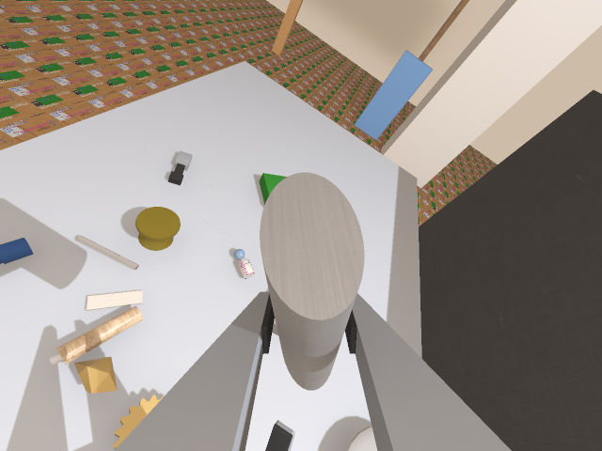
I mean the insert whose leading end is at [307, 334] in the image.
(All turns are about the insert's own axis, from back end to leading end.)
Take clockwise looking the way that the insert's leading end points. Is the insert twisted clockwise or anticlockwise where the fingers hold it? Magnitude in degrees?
anticlockwise, 5.4 deg

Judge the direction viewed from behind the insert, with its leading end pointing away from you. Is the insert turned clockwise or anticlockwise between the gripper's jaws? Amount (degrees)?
anticlockwise, 5.4 deg

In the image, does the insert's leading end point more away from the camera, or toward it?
away
